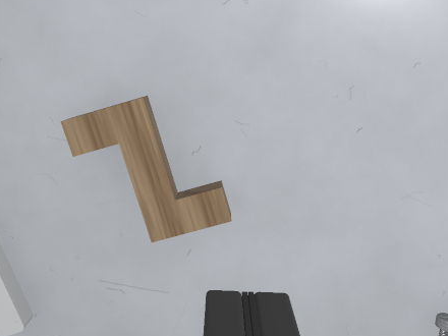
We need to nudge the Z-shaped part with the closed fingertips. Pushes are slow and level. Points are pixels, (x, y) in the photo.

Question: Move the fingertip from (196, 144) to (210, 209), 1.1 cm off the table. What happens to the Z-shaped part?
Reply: It slides, and turns clockwise by about 20° (seen from above).
